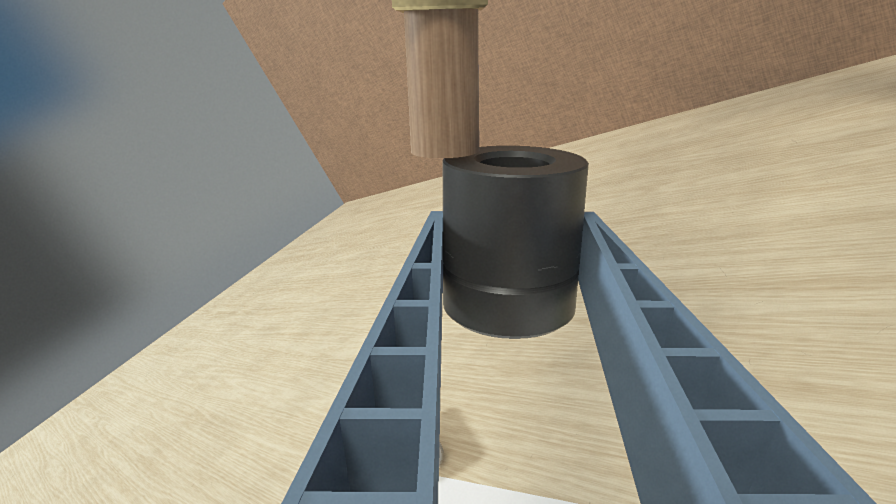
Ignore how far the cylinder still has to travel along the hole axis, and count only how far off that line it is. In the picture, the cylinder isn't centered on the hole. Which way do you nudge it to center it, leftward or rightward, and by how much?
Rightward, 14.3 mm

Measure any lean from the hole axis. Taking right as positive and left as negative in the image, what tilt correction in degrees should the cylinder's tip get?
-2°

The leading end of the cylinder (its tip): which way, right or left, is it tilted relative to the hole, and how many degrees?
Right, 2°

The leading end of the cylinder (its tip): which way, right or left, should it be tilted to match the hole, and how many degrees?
Left, 2°
